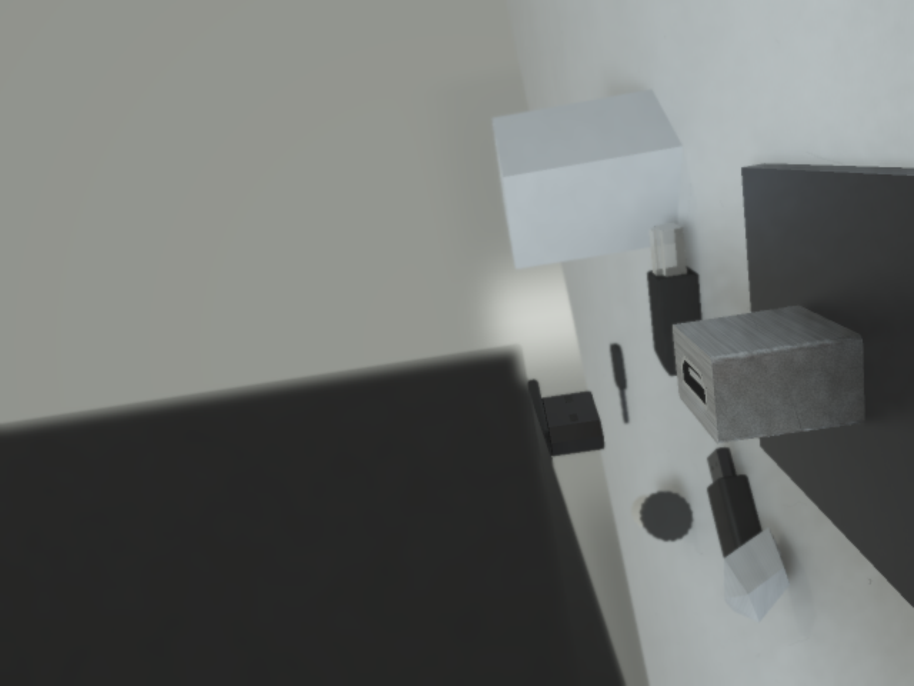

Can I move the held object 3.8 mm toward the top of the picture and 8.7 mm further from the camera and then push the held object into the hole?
No. Twist the held object 11.7° anticlockwise, as seen from its tail end. Then make that move, and push it straight in.

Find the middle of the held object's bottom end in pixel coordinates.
(596, 415)

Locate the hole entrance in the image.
(693, 379)

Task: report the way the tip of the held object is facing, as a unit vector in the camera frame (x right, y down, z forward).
[0.98, -0.15, -0.08]

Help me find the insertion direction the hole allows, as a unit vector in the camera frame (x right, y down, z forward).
[0.99, -0.15, -0.08]

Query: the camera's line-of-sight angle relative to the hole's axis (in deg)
76.6

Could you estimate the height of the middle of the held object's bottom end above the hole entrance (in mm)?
19.4

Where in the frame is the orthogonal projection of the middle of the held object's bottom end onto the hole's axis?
(588, 395)

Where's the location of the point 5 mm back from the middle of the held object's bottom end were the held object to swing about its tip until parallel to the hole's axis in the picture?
(568, 419)

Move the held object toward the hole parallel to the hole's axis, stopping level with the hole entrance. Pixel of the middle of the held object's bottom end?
(709, 399)

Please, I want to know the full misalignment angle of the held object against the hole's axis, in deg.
0.2
